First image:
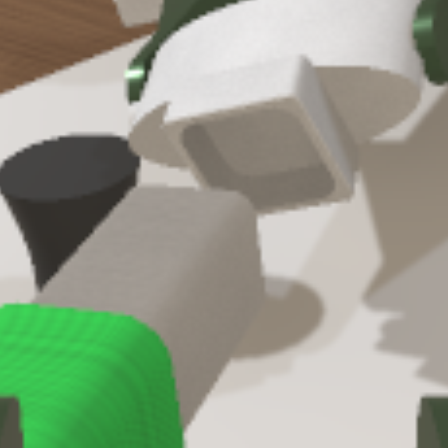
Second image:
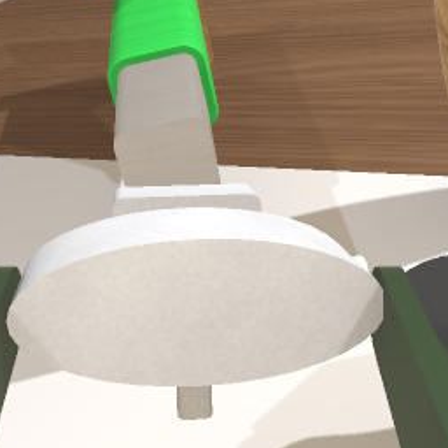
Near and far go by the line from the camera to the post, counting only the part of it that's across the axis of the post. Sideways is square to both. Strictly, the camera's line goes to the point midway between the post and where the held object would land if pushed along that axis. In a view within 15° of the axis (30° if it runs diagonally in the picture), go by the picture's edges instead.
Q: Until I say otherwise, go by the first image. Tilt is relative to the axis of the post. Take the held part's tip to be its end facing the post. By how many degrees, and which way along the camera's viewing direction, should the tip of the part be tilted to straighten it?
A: 11° toward the camera
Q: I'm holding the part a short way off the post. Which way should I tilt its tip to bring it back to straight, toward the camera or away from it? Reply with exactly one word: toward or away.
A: toward
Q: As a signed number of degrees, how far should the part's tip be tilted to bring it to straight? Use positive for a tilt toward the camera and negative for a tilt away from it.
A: +11°
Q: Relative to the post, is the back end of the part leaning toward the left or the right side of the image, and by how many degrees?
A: Toward the left side, 17 degrees
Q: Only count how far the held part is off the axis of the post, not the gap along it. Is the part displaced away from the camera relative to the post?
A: Yes
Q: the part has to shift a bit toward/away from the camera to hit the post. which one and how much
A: toward, 2 mm
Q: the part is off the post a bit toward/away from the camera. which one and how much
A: away, 2 mm
